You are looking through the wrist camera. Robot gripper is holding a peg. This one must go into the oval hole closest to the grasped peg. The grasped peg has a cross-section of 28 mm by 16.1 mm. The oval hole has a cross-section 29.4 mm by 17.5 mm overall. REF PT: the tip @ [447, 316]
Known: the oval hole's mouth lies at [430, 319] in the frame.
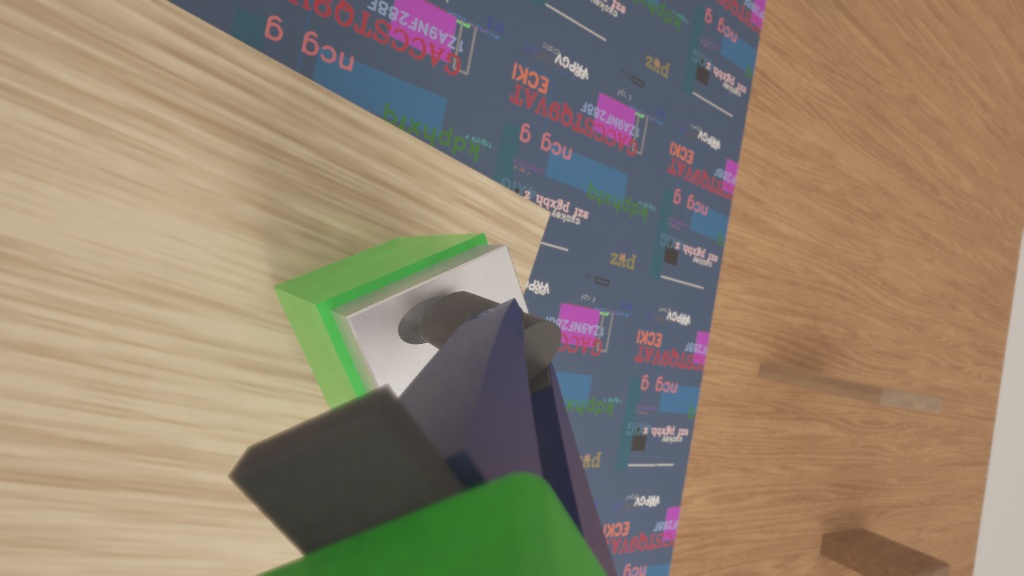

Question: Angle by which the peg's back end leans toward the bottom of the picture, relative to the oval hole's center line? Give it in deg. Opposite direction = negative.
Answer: 5.1
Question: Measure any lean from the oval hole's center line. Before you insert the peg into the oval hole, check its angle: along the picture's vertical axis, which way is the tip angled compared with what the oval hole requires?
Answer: Up
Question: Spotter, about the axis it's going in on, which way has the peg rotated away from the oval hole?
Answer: Counterclockwise
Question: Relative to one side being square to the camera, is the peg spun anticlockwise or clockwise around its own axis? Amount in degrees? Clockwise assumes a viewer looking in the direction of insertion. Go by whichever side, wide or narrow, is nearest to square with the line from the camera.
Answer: Clockwise, 29.7°
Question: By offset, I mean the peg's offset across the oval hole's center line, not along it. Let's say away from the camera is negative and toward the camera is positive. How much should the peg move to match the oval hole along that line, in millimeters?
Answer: +4.0 mm
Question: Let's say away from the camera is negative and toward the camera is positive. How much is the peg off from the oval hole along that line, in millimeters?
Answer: -4.0 mm
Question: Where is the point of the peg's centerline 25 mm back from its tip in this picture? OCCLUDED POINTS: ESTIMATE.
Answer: [475, 329]
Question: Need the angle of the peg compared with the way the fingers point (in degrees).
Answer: 33.6°
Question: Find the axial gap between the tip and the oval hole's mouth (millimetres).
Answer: 6.9 mm
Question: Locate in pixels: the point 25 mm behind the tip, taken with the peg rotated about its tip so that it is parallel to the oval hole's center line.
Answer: [477, 323]
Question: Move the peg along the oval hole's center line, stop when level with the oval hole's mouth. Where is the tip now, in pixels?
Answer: [440, 314]
